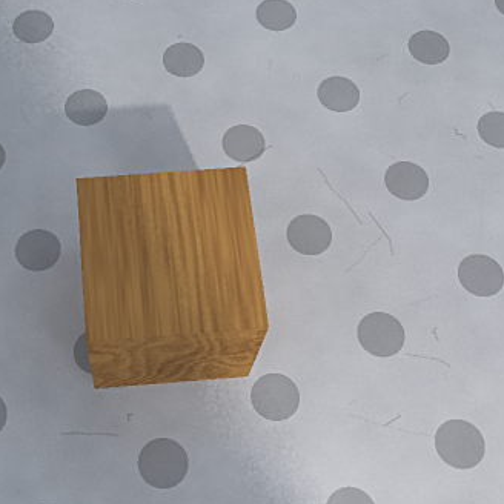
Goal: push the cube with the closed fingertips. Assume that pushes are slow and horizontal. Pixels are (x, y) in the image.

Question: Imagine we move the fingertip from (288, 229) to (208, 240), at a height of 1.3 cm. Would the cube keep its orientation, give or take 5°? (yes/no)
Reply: no
